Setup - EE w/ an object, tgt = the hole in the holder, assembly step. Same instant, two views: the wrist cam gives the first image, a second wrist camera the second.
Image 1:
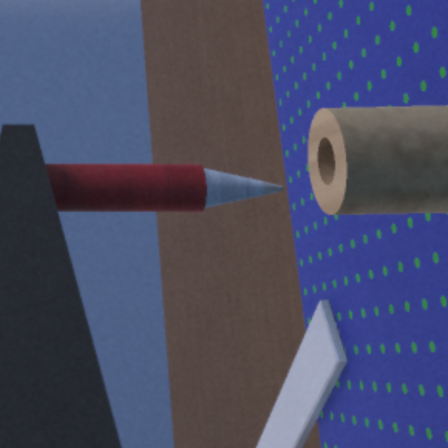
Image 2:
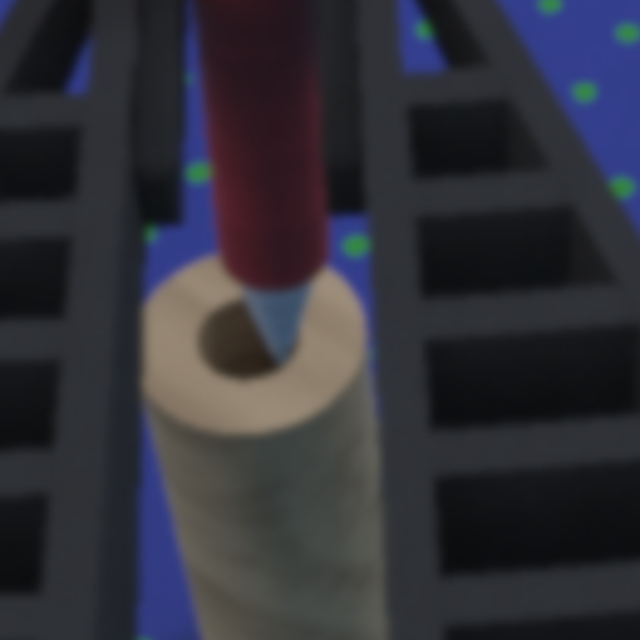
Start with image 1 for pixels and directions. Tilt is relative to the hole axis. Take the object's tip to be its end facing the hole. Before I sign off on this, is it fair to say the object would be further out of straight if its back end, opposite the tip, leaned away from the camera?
No

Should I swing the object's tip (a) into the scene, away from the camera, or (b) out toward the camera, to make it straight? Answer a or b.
b

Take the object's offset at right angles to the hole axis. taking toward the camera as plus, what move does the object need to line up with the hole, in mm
-10 mm

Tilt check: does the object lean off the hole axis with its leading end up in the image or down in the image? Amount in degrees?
down, 1 degree

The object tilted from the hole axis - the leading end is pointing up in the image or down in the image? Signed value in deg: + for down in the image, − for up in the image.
1

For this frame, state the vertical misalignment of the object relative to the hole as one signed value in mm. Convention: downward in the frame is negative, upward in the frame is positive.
-4 mm

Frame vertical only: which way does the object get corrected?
Toward the top
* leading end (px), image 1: (282, 188)
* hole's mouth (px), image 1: (326, 161)
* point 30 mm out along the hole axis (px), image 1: (144, 164)
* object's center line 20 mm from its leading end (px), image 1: (153, 187)
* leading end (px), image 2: (283, 360)
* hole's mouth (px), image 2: (248, 338)
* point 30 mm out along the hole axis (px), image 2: (201, 67)
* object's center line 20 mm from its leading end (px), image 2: (268, 177)
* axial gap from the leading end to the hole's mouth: 10 mm
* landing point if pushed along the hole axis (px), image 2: (296, 442)
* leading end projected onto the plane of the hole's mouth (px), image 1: (350, 187)

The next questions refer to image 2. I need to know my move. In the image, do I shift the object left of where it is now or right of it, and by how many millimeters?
Left of it, 2 mm

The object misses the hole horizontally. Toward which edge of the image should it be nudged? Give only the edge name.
left

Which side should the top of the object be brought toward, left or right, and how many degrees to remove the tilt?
Left, 3°

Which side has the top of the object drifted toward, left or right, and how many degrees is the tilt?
Right, 3°
